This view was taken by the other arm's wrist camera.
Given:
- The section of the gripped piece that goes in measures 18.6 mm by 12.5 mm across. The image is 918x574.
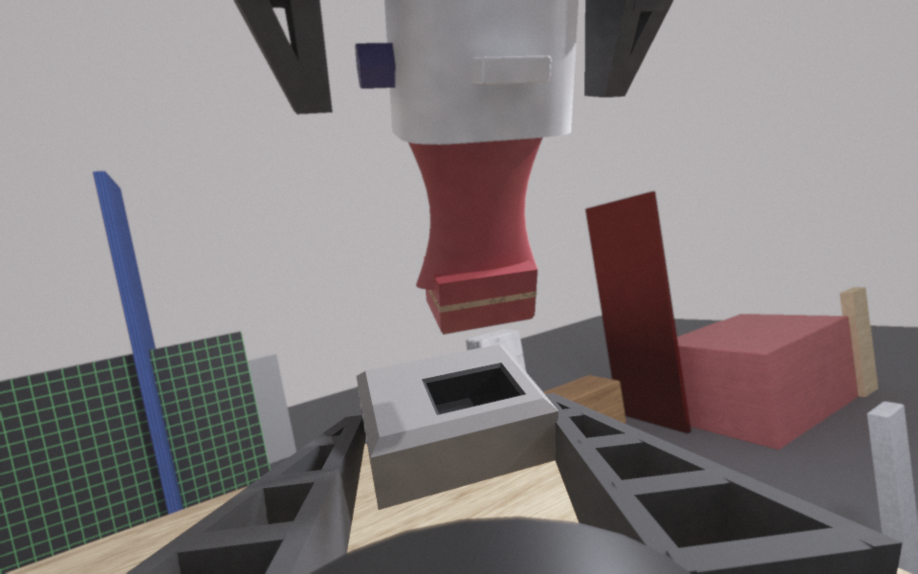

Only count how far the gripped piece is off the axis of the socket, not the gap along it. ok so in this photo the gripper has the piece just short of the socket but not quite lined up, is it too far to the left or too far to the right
too far to the right

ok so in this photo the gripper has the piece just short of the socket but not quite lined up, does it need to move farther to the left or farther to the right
farther to the left

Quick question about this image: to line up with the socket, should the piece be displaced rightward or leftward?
It should be displaced leftward.

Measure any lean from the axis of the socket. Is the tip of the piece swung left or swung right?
It's swung left.

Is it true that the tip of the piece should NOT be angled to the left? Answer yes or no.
yes

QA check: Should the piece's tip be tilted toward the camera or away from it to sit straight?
The tip should be tilted 6° toward the camera.

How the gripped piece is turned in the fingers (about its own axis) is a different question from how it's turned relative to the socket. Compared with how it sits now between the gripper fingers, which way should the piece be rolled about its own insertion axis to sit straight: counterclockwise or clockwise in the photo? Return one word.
counterclockwise

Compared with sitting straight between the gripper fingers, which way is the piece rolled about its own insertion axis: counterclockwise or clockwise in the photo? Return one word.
clockwise

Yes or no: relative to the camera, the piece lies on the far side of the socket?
No

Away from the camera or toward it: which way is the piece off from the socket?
toward
